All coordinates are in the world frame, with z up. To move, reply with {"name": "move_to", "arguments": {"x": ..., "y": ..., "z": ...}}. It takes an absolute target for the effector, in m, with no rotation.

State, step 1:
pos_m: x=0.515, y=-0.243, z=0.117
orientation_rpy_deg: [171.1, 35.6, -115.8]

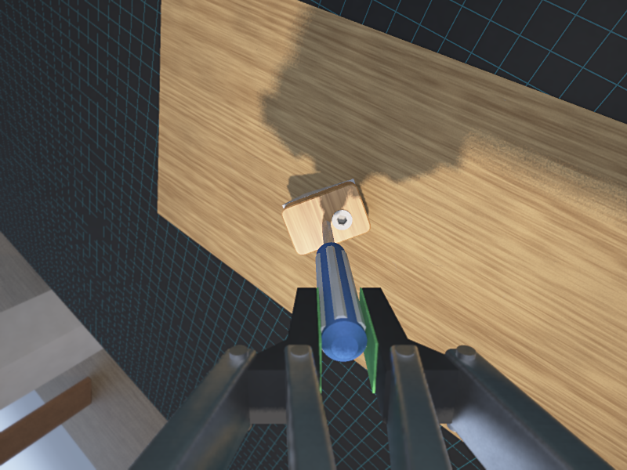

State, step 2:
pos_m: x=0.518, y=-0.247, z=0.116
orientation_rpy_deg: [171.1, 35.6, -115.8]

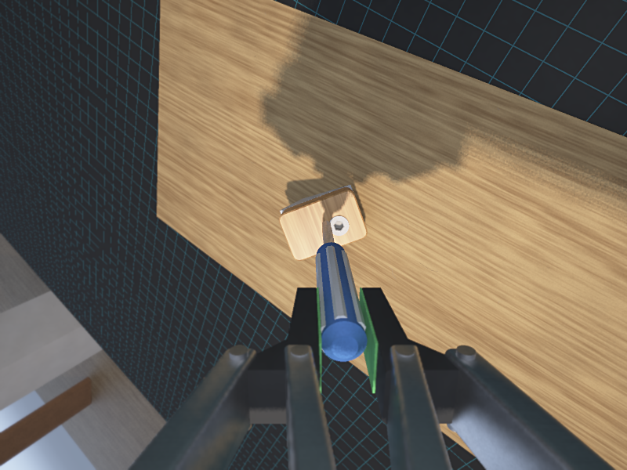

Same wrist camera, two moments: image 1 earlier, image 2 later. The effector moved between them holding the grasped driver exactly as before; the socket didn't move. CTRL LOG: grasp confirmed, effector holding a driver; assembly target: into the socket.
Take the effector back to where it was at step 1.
{"name": "move_to", "arguments": {"x": 0.515, "y": -0.243, "z": 0.117}}
